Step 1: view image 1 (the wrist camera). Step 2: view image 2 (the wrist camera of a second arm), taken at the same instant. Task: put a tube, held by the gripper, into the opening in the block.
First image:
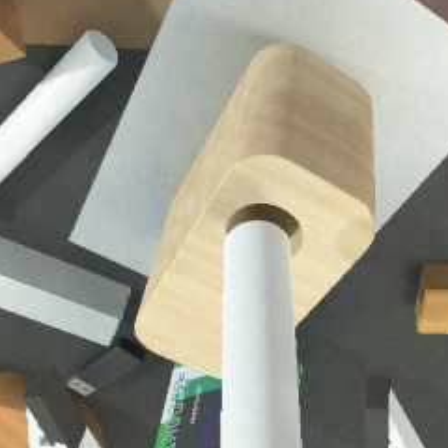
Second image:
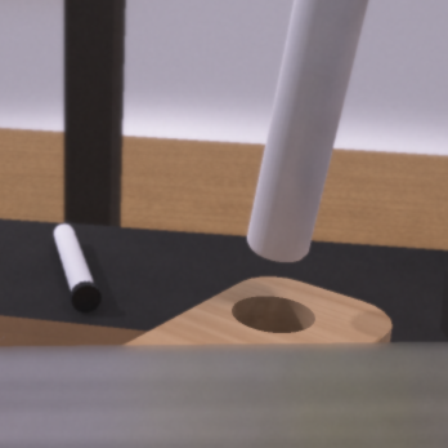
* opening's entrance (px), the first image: [264, 235]
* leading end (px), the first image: [257, 241]
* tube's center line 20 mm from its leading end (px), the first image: [258, 327]
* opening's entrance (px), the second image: [273, 313]
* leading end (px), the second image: [276, 247]
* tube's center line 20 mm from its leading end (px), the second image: [297, 155]
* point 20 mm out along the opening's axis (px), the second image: [281, 215]
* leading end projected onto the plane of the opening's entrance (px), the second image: [272, 298]
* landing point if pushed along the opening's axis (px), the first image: [262, 206]
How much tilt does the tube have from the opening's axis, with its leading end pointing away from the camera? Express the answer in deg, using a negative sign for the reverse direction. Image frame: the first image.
-7
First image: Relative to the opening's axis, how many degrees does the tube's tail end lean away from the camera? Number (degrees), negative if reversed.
7
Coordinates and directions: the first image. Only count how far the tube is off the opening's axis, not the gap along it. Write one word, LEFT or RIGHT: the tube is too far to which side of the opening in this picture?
LEFT
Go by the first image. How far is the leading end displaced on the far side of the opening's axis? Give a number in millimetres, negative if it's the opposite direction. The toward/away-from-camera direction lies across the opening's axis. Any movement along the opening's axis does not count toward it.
-7.1
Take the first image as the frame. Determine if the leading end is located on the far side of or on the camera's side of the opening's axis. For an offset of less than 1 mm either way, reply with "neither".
camera's side
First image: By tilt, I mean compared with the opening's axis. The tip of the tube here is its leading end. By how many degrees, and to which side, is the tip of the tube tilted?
7° to the left
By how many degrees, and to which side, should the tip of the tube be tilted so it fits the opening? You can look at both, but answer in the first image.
7° to the right
